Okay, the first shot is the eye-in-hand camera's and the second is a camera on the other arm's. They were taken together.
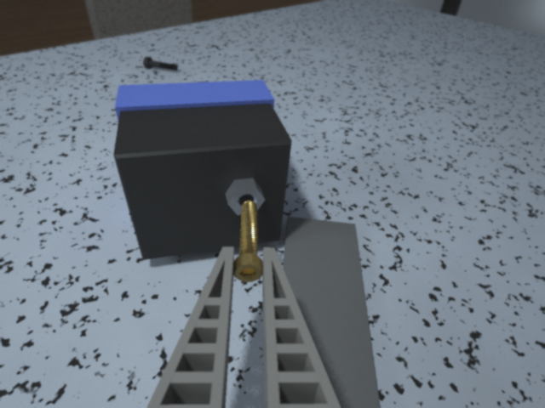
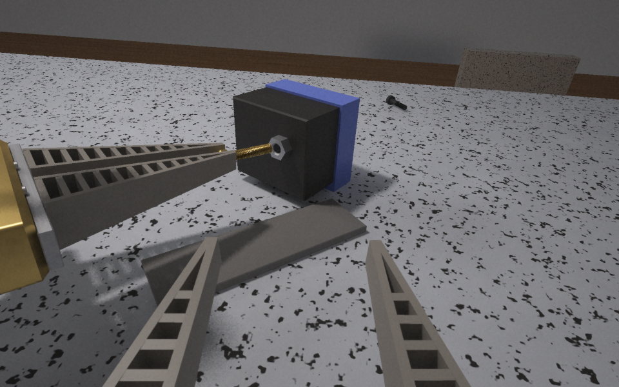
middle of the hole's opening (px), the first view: (246, 201)
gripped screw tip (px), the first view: (249, 206)
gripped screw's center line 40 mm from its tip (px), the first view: (248, 264)
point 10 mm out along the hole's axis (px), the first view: (250, 214)
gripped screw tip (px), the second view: (269, 148)
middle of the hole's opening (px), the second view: (276, 149)
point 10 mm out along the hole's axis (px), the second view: (268, 152)
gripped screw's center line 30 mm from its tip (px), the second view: (237, 154)
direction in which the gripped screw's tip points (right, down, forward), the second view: [0.75, -0.25, 0.61]
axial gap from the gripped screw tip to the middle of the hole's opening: 7.6 mm
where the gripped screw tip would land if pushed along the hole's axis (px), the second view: (276, 145)
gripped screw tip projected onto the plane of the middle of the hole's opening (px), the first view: (246, 196)
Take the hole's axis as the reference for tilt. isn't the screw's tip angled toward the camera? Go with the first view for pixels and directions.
no
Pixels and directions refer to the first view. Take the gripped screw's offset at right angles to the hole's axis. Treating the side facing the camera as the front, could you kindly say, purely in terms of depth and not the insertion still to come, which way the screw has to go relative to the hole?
Toward the back
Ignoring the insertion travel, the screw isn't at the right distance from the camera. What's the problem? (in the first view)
It's too close to the camera.
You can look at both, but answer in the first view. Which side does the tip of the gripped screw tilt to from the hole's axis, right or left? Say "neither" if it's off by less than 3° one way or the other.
right
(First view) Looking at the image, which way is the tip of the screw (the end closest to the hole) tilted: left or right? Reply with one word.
right
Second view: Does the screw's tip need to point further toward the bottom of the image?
No
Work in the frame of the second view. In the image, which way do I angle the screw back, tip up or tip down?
Tip up
